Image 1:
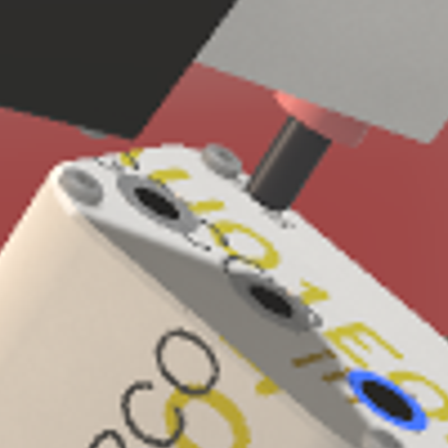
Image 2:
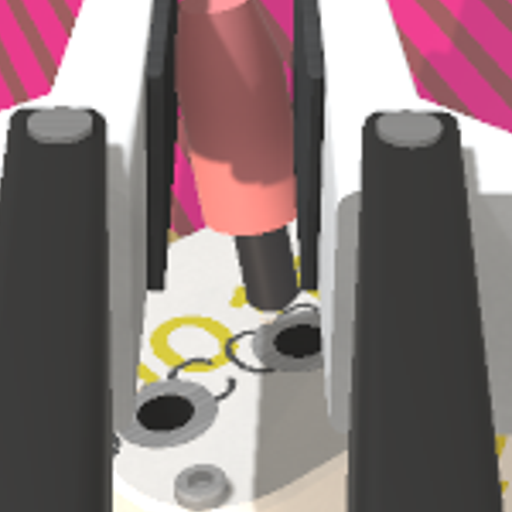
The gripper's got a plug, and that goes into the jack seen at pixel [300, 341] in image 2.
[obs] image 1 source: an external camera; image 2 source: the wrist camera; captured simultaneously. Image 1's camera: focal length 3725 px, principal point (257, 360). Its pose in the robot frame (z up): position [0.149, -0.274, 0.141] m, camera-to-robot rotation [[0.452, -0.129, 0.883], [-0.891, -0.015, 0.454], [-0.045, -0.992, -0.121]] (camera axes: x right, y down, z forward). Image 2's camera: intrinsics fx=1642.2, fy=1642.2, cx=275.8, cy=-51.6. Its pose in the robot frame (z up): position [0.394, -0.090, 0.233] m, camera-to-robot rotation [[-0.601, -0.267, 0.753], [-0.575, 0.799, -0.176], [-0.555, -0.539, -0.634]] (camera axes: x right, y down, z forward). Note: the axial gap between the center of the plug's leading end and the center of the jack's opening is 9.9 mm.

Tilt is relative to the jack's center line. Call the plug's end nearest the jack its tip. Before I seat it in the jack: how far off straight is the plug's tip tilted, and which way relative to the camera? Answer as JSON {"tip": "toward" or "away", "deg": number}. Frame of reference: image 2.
{"tip": "toward", "deg": 3}
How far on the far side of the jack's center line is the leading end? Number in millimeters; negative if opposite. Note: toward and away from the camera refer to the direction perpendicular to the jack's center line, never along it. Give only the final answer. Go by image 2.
-6.5
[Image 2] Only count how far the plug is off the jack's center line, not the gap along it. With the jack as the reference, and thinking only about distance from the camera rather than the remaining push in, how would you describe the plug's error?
Closer to the camera than the target
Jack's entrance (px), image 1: (270, 300)
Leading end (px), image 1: (263, 202)
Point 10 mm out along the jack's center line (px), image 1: (318, 230)
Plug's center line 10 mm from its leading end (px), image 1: (312, 126)
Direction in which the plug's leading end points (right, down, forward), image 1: [-0.52, 0.80, 0.28]
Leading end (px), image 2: (274, 301)
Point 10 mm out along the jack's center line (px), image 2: (294, 262)
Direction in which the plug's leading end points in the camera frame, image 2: [0.17, 0.92, 0.34]
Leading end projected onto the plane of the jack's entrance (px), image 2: (282, 381)
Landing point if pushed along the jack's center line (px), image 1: (217, 273)
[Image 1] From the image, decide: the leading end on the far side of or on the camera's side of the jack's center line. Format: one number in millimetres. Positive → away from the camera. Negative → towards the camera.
-2.1
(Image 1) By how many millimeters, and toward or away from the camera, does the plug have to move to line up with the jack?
2.1 mm away from the camera.
